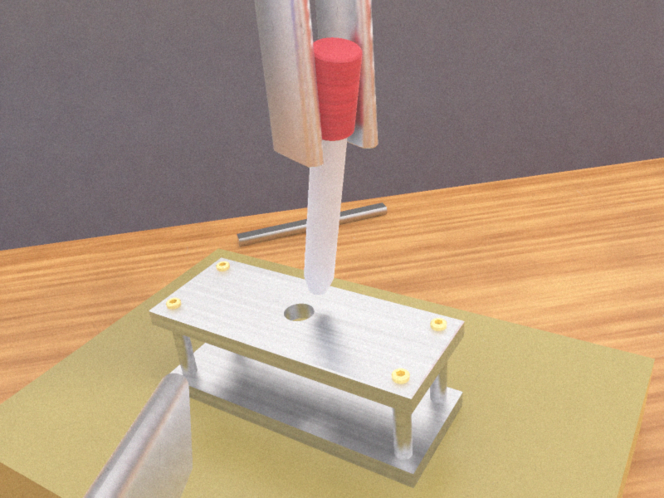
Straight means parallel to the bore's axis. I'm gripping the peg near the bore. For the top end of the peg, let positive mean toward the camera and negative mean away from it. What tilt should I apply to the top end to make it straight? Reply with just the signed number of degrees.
-13
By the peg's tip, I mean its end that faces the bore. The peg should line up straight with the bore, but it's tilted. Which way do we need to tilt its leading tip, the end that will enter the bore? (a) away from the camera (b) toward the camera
b
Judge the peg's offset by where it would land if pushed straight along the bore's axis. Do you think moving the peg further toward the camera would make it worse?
No
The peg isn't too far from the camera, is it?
Yes, it is.
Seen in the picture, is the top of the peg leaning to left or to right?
right
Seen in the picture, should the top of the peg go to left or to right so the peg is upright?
left
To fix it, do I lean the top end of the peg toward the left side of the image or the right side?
Left side
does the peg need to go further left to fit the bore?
yes
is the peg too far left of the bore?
no
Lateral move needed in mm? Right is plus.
-6 mm
